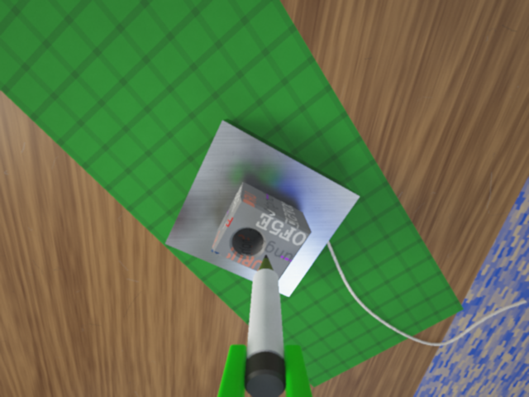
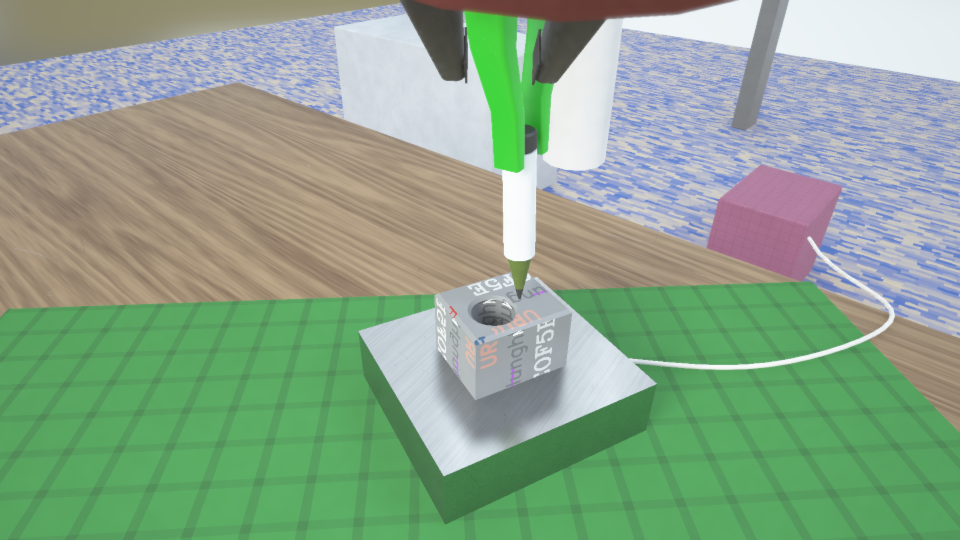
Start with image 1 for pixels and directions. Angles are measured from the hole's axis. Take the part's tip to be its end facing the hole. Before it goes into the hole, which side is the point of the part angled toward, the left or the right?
It's angled toward the right.
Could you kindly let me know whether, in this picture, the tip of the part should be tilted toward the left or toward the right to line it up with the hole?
The tip should be tilted toward the left.
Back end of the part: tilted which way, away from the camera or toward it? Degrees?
Toward the camera, 2°
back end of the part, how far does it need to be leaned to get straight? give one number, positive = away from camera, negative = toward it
+2°
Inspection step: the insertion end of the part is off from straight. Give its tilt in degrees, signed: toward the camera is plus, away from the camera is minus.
-2°
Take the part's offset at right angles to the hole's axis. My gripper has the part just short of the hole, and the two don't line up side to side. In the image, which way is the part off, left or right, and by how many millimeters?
Right, 12.8 mm
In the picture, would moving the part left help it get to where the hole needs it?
Yes
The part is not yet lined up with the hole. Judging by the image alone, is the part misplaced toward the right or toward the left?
Toward the right
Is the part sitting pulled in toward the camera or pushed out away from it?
Pushed out away from the camera, 8.0 mm.
